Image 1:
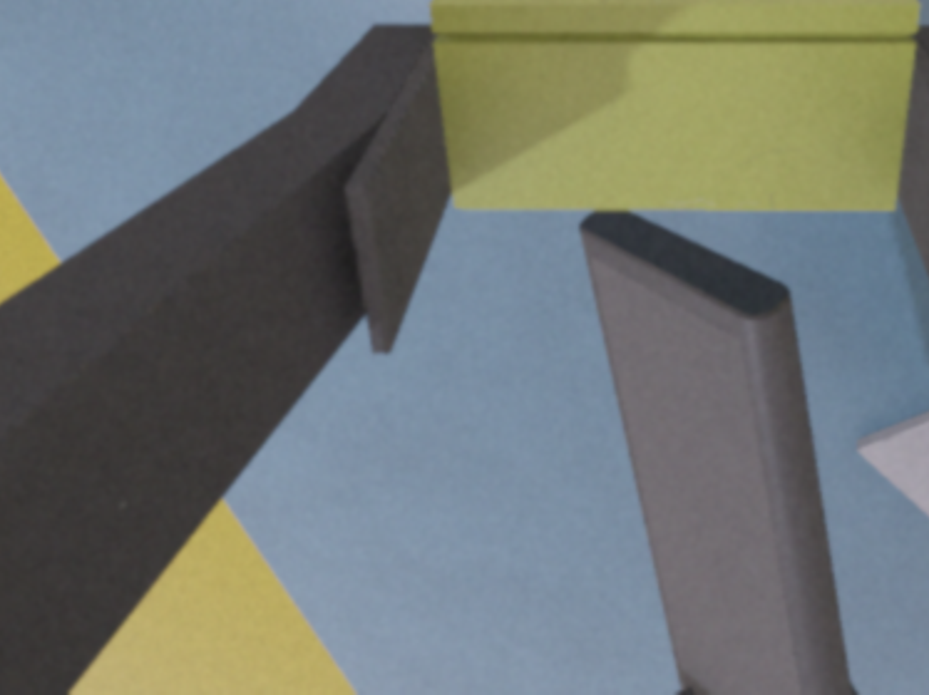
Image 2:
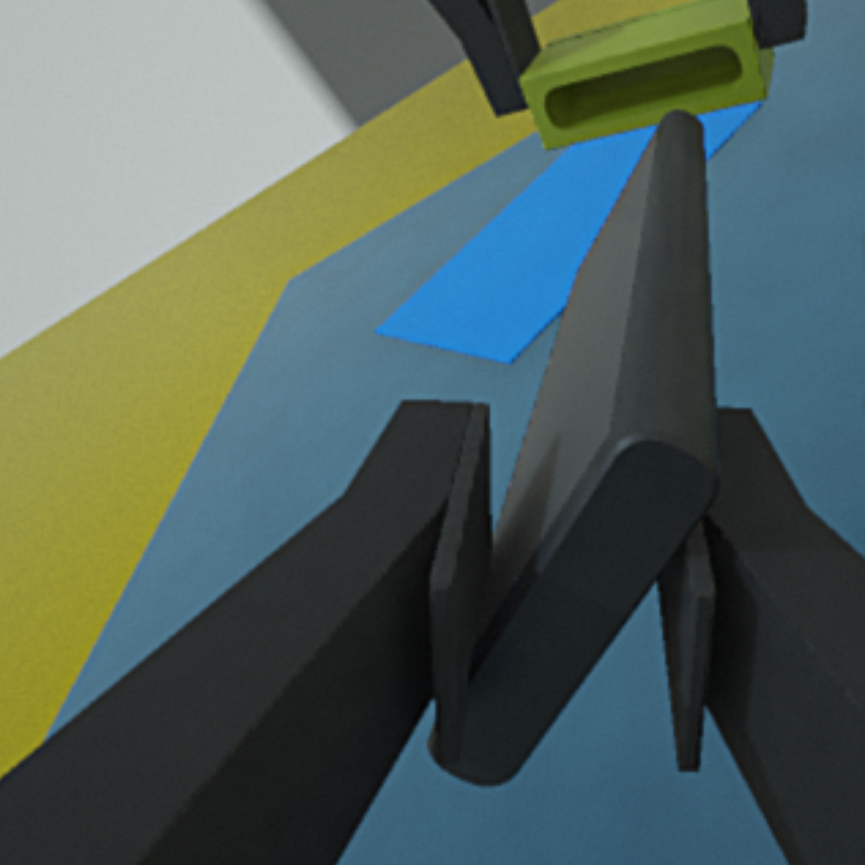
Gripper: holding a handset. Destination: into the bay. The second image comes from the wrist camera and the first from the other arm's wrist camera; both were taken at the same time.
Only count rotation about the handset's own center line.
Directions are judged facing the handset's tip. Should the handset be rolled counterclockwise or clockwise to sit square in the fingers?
clockwise
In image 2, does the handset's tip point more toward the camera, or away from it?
away
